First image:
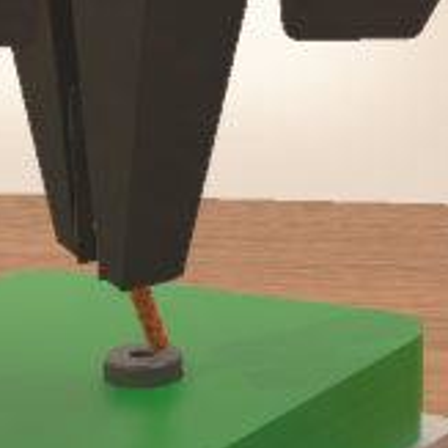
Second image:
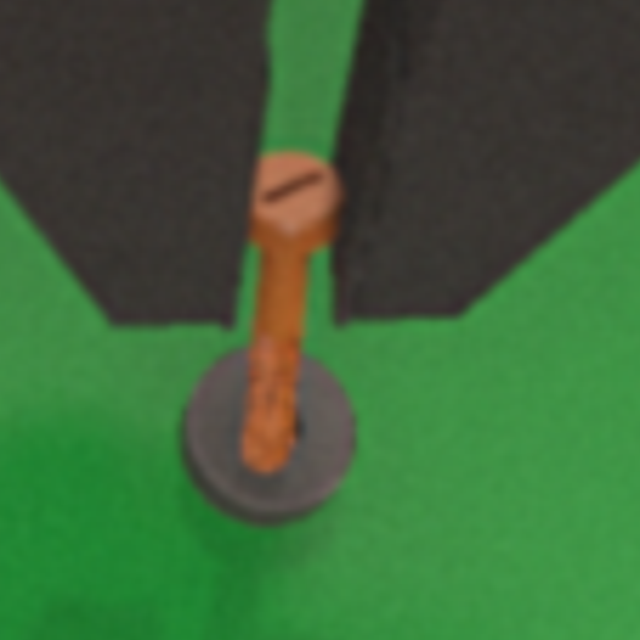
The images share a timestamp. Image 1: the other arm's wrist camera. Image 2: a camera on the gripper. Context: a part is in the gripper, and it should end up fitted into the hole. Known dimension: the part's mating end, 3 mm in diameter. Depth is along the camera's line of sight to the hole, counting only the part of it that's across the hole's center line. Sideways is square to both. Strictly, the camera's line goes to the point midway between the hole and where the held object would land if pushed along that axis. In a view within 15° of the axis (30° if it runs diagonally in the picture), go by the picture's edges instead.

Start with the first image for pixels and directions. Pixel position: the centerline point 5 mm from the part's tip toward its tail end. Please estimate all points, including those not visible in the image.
[149, 317]

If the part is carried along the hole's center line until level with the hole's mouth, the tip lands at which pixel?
[159, 352]

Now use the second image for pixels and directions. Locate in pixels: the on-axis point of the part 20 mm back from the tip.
[289, 208]

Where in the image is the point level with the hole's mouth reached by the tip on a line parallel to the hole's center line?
[262, 458]

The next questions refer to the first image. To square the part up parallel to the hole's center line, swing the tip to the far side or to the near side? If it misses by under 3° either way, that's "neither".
Near side

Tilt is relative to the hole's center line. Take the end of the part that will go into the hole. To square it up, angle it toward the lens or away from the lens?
Toward the lens

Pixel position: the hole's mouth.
[142, 353]

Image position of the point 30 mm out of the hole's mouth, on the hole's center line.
[131, 139]

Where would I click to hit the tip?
[159, 346]

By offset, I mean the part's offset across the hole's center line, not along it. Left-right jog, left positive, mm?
2.4 mm

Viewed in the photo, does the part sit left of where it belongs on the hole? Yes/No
No

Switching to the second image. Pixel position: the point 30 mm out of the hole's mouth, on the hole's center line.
[411, 197]

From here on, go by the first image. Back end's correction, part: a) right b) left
a

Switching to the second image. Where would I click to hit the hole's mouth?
[274, 424]

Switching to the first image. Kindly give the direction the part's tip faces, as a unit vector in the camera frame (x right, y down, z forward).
[0.38, 0.76, 0.53]

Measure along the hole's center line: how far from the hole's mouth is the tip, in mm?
0.8 mm

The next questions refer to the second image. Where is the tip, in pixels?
[265, 453]
